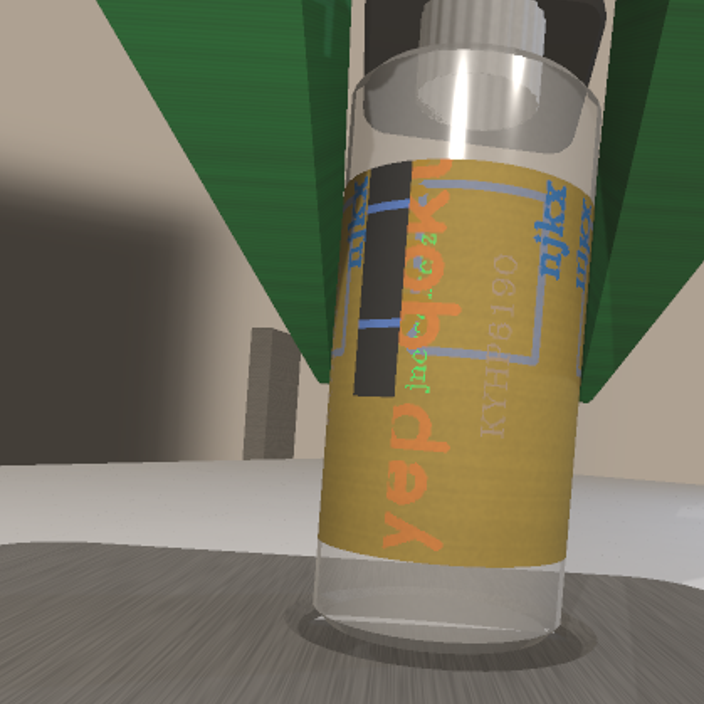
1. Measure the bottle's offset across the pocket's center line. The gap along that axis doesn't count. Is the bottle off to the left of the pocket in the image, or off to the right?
It's off to the left.
